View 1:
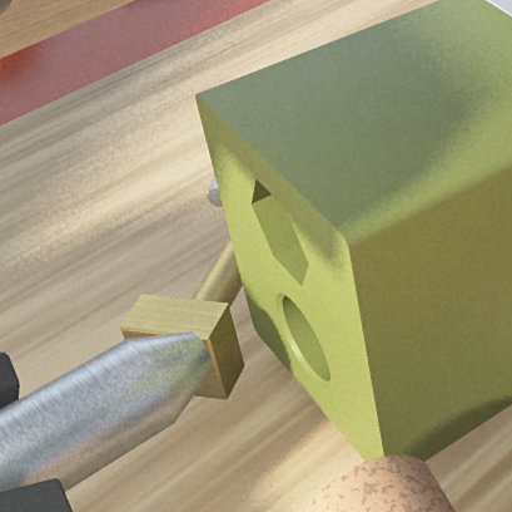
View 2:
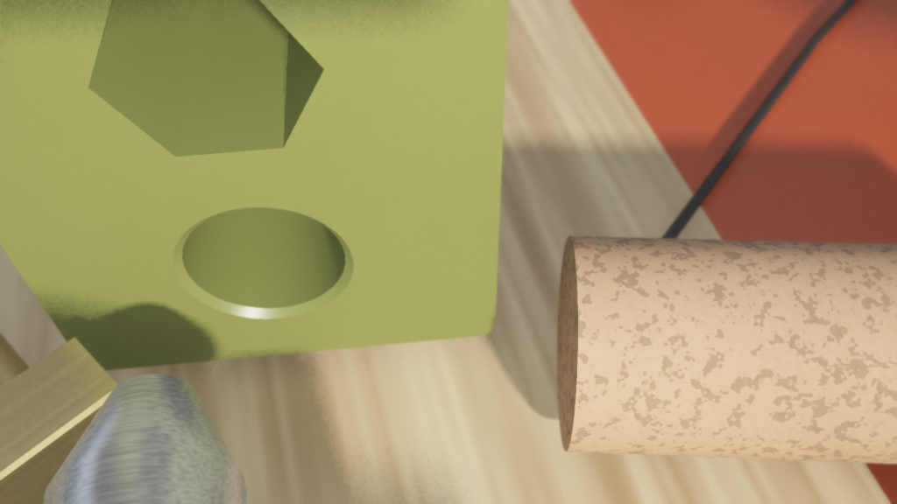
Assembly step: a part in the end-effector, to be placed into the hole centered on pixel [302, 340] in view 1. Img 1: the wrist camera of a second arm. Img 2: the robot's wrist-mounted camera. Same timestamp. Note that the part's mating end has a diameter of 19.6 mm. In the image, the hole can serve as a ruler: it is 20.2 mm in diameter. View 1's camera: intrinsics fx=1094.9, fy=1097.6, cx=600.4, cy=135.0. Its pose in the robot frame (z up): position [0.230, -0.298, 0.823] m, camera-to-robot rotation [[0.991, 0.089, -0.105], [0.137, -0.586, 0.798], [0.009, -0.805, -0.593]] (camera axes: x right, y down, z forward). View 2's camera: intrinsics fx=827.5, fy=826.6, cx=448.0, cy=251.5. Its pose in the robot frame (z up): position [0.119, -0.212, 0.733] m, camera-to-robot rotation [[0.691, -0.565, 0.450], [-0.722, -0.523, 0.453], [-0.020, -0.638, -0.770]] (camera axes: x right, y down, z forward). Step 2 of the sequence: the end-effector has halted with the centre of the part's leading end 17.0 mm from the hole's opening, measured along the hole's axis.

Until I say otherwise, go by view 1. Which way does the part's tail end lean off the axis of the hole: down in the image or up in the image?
Down
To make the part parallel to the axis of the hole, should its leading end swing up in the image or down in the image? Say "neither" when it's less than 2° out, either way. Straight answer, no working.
Down
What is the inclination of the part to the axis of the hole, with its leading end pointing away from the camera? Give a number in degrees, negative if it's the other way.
+4
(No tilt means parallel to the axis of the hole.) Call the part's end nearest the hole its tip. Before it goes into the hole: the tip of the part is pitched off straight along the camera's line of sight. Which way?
Away from the lens
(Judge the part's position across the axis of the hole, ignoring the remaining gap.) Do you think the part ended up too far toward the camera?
No
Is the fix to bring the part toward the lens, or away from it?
Toward the lens, 8.6 mm.
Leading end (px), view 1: [201, 350]
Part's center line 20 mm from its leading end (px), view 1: [109, 405]
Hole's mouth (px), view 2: [264, 267]
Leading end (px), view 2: [153, 396]
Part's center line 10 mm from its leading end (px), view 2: [149, 478]
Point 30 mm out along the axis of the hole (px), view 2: [251, 494]
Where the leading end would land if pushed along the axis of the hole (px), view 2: [171, 278]
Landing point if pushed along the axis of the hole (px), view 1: [275, 311]
